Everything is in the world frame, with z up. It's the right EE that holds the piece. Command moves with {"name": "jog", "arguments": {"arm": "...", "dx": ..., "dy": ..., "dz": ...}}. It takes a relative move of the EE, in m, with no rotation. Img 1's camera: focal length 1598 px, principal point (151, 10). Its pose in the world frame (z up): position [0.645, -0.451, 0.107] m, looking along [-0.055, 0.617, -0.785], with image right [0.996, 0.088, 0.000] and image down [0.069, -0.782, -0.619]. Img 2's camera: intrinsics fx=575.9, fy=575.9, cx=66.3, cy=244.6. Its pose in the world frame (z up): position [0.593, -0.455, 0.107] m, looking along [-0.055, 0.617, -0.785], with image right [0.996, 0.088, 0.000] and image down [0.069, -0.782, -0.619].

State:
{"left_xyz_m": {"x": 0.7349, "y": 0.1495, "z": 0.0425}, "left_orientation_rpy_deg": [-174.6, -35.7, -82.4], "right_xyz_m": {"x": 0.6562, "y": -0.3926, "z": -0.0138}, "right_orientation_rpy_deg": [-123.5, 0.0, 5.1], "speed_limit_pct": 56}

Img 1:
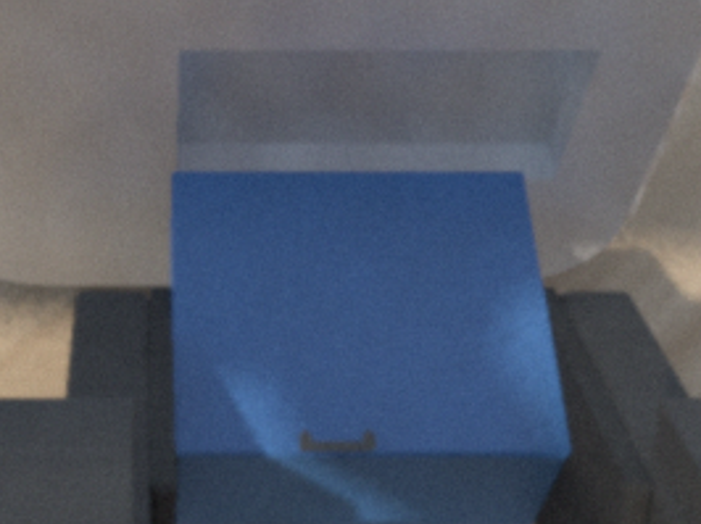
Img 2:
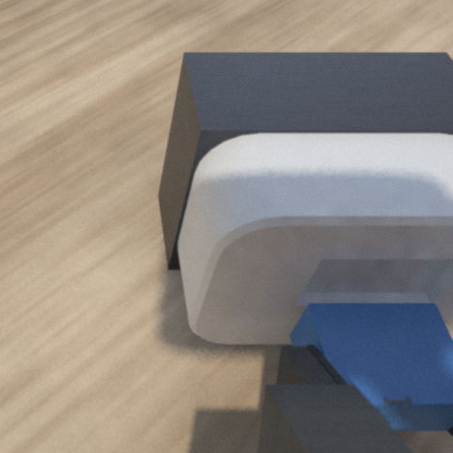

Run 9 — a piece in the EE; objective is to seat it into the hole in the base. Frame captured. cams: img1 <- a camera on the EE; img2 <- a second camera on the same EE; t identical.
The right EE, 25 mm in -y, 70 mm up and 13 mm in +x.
{"name": "jog", "arguments": {"arm": "right", "dx": 0.0130, "dy": -0.0250, "dz": 0.0700}}

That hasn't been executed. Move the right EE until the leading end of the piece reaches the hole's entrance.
{"name": "jog", "arguments": {"arm": "right", "dx": 0.0023, "dy": 0.0044, "dz": 0.0085}}
